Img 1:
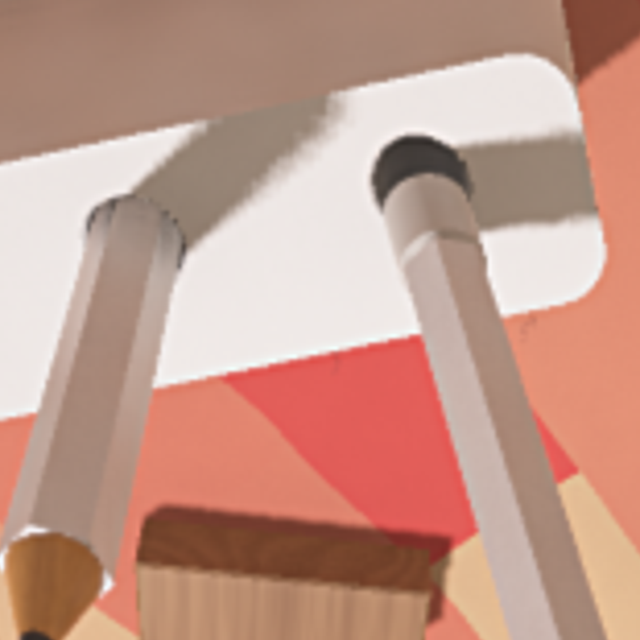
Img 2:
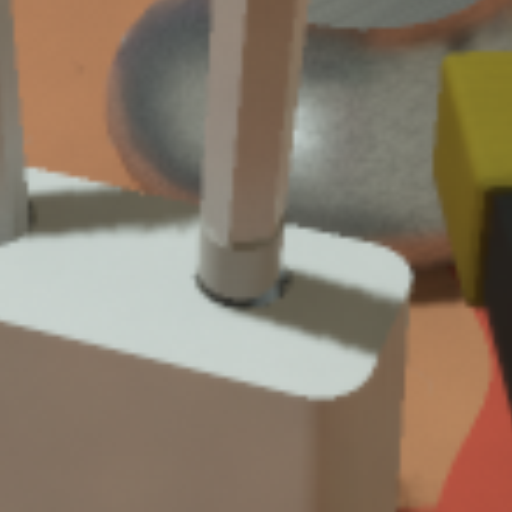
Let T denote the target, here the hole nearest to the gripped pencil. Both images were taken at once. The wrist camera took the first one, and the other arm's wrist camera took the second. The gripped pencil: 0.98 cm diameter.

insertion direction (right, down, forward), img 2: [0.03, 0.81, 0.59]
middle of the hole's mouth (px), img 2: (242, 276)
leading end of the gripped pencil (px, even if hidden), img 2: (238, 270)
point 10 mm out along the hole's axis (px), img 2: (242, 210)
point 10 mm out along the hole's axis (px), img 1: (420, 226)
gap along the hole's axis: 2 mm
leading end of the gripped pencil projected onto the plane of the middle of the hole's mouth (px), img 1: (424, 199)
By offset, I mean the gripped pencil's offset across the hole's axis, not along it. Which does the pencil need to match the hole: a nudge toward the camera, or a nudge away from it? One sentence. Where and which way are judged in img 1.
It needs a nudge toward the camera.
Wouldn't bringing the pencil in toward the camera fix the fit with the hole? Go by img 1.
Yes
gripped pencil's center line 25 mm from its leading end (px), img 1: (471, 359)
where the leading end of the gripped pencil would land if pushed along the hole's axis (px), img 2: (238, 285)
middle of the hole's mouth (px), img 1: (420, 185)
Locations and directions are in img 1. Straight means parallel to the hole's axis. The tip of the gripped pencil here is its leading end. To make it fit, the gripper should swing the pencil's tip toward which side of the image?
Right
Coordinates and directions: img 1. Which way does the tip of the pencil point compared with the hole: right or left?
Left
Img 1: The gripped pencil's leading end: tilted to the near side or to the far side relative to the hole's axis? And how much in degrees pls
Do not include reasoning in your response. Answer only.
10.3 degrees to the near side
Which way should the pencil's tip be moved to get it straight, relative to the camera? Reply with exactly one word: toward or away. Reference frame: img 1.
away
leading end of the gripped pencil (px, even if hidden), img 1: (425, 209)
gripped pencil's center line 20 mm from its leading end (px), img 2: (247, 163)
